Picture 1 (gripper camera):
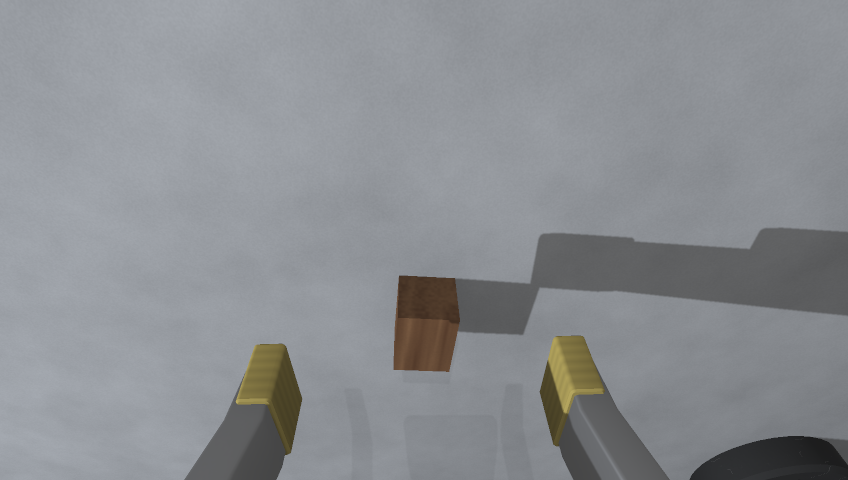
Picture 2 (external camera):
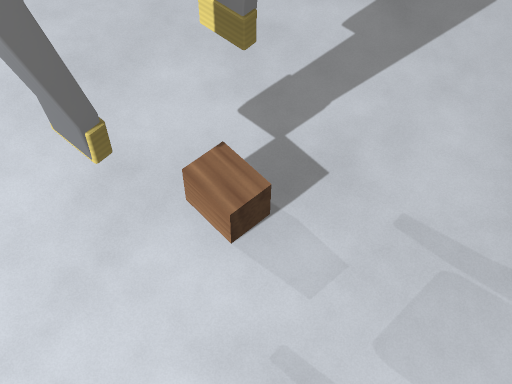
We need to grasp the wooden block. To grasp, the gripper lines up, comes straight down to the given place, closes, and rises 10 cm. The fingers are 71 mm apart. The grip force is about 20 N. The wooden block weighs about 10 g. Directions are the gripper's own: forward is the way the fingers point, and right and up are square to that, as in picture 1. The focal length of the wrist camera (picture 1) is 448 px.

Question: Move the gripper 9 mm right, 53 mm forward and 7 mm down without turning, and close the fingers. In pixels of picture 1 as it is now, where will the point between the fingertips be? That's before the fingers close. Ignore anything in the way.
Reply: (442, 264)

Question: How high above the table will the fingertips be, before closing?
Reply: 5 mm

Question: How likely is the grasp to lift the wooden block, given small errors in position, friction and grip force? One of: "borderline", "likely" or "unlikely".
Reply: borderline

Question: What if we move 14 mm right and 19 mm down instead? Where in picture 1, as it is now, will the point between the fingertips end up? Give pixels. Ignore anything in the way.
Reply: (465, 404)

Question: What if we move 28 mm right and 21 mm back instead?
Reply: (534, 437)

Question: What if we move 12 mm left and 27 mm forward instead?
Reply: (382, 301)

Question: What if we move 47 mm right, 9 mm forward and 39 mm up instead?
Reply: (609, 237)

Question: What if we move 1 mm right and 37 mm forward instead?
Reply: (422, 279)

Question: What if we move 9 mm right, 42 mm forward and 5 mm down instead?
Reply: (444, 279)

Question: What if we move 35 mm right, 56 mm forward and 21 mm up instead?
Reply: (514, 197)
